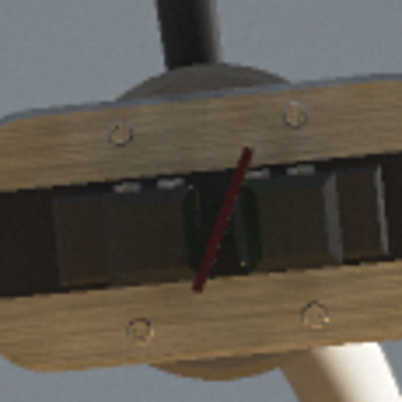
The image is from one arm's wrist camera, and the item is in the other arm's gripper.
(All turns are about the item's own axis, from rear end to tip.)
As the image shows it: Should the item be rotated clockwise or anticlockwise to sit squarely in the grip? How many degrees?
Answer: anticlockwise, 26°
